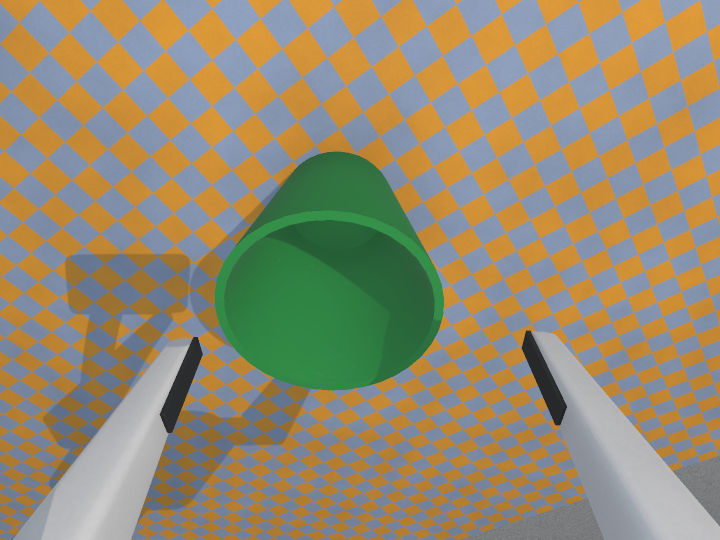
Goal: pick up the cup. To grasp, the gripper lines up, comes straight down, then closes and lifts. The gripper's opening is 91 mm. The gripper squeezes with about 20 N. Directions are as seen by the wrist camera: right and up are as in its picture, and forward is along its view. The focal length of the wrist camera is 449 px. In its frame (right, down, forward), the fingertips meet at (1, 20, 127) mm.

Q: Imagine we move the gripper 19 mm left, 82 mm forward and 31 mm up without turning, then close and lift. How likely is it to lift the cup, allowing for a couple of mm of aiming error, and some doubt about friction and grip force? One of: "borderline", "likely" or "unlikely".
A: unlikely

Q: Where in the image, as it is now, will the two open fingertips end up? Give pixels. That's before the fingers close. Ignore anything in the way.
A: (221, 248) and (417, 245)
